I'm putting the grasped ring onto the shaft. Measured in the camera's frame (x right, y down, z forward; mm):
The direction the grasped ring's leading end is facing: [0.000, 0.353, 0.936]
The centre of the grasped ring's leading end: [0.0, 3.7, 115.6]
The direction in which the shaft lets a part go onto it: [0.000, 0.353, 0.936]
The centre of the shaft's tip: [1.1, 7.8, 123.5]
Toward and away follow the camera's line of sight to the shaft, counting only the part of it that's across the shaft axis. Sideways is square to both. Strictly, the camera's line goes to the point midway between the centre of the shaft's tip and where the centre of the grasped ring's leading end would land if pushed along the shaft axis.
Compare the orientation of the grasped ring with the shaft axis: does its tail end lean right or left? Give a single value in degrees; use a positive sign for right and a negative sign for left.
0

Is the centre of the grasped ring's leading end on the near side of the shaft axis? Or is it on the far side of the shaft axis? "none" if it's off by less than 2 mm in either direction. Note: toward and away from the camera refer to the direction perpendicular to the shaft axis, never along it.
none

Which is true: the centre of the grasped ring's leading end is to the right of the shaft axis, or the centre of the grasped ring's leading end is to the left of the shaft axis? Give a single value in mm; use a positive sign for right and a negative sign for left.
-1.1
